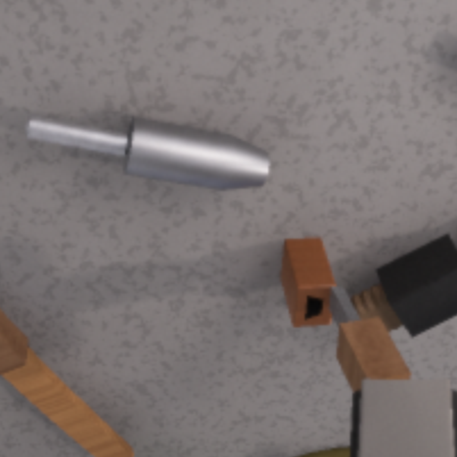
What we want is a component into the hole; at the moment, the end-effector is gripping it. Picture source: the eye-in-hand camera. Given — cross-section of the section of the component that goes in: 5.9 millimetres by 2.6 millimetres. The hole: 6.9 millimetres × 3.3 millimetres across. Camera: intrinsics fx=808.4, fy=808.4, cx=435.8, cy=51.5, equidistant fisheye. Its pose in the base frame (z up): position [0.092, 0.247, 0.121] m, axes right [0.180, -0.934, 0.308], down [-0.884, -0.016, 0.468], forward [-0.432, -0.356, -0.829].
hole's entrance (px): [314, 307]

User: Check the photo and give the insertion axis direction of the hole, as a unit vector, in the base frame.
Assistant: [0.00, 0.00, -1.00]

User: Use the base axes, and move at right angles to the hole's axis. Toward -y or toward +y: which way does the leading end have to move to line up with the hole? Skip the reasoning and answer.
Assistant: +y
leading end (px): [336, 296]
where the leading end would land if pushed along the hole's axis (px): [335, 294]
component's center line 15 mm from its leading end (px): [364, 349]

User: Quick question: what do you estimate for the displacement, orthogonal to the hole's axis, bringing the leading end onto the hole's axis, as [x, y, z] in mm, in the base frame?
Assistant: [-3.1, 3.9, 0.0]
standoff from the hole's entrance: 0.4 mm
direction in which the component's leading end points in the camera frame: [-0.41, -0.41, 0.81]
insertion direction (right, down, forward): [-0.31, -0.47, 0.83]

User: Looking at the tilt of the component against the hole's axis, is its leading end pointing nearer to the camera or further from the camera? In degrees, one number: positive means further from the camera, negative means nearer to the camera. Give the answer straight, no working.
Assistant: 1.4

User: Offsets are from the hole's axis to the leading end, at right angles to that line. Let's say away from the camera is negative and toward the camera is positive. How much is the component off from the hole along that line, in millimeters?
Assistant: +1.8 mm

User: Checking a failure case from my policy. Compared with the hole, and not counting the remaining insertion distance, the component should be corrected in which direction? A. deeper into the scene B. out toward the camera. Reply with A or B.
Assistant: A

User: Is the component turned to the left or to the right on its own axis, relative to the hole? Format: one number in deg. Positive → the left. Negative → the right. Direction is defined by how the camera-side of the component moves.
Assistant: 0.4

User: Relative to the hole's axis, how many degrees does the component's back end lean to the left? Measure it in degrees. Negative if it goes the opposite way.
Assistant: -6.7
